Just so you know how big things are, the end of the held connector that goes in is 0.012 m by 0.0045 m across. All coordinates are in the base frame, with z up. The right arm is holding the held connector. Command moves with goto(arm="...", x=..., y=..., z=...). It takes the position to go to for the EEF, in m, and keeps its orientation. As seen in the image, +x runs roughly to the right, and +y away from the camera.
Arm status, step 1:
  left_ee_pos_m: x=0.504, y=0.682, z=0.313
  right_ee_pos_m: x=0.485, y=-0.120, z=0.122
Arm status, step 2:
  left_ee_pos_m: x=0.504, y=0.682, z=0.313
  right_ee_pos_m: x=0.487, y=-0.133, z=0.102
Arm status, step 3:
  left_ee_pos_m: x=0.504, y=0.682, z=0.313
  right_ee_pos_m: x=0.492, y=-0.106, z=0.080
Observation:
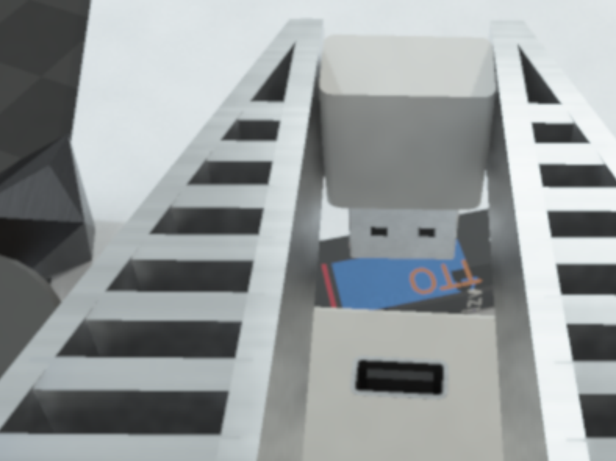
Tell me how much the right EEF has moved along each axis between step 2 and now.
x=0.005, y=0.027, z=-0.022
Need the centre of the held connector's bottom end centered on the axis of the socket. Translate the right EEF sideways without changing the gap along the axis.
goto(arm="right", x=0.492, y=-0.103, z=0.080)
